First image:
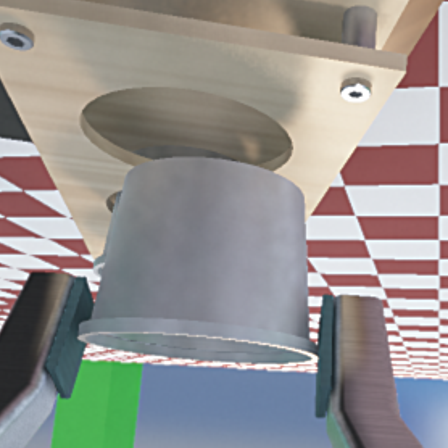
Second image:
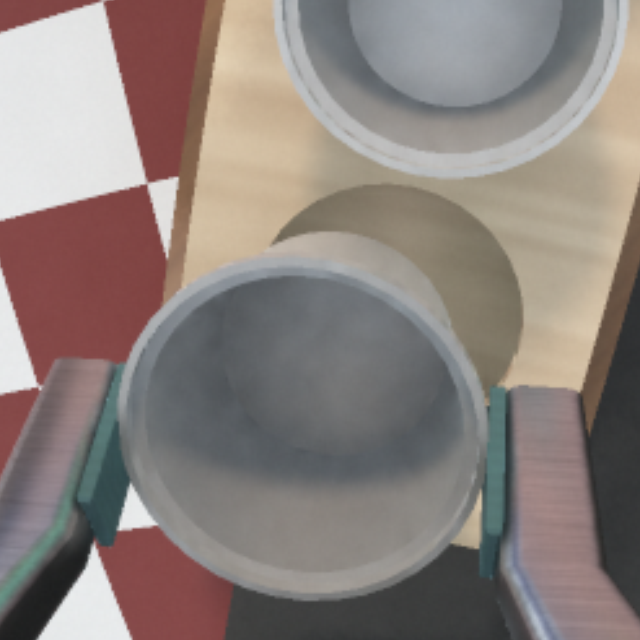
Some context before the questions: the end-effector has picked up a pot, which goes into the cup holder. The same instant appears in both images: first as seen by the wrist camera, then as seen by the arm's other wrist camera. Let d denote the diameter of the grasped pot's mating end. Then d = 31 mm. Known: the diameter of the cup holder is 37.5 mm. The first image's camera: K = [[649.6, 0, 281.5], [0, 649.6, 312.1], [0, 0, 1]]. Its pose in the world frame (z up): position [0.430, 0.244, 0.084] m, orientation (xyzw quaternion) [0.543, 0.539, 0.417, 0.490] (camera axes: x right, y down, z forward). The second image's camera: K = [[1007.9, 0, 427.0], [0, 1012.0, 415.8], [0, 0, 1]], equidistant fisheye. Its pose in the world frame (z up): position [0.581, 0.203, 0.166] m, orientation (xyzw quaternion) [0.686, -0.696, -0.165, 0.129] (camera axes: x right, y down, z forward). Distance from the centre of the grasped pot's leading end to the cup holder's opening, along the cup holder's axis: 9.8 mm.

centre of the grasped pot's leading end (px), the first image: (215, 193)
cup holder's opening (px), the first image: (188, 141)
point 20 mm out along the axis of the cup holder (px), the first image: (176, 249)
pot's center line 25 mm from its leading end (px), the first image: (202, 335)
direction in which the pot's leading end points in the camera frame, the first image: [0.07, -0.98, 0.17]
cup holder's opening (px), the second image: (385, 319)
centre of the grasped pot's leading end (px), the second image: (333, 349)
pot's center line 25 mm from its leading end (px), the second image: (301, 431)
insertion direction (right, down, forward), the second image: [0.05, -0.41, 0.91]
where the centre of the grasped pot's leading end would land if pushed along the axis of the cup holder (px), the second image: (342, 324)
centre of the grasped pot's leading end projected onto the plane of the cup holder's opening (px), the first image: (221, 140)

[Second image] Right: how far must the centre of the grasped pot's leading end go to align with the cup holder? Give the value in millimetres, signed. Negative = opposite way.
5.4

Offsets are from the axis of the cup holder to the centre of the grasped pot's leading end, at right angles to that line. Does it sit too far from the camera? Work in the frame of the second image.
Yes.

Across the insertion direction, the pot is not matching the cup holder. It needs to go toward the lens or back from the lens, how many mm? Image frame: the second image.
Toward the lens, 2.7 mm.

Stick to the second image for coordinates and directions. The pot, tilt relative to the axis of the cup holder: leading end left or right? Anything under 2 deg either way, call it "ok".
ok

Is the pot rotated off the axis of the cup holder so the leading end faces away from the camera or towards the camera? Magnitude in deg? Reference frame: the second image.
0 deg
